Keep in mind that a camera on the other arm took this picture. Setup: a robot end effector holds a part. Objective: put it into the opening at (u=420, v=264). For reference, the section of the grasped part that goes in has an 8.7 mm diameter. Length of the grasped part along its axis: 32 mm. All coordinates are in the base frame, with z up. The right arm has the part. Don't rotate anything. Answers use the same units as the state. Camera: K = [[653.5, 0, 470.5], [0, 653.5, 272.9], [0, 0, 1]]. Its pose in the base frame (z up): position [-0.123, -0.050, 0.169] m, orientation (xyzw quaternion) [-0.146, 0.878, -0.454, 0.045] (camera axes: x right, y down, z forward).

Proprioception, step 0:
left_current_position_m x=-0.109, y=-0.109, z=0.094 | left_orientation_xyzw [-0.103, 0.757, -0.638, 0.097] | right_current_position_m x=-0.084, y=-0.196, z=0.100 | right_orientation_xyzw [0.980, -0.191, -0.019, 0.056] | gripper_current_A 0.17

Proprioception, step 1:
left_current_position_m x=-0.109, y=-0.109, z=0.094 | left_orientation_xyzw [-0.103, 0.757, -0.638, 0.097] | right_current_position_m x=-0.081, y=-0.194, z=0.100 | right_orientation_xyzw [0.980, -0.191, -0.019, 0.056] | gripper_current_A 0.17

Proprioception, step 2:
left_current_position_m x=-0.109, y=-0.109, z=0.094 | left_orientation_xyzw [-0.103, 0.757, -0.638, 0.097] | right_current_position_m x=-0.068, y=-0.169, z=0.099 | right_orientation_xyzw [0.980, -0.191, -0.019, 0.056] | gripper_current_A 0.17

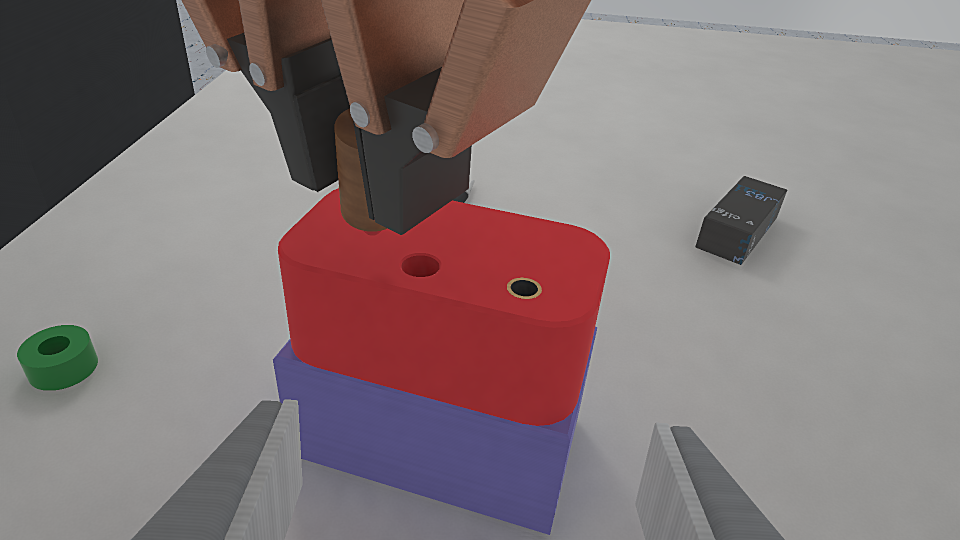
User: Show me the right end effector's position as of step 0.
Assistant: x=-0.084, y=-0.196, z=0.100
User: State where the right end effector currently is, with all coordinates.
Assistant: x=-0.068, y=-0.169, z=0.099
